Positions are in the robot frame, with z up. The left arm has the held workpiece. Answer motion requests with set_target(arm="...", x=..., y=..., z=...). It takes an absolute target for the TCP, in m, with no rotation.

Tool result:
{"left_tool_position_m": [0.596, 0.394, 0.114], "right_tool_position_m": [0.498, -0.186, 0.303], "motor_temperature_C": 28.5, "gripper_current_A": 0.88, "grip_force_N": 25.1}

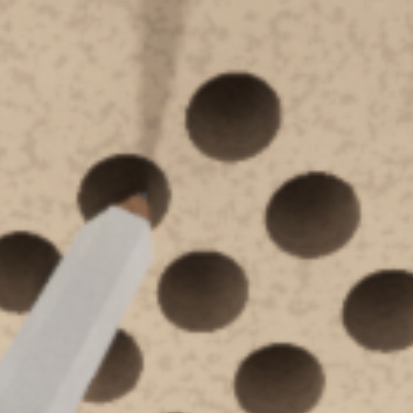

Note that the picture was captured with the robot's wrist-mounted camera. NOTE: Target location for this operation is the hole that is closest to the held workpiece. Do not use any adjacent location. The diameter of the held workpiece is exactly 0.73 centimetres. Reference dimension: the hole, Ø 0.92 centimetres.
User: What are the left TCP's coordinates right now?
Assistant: [0.596, 0.394, 0.114]
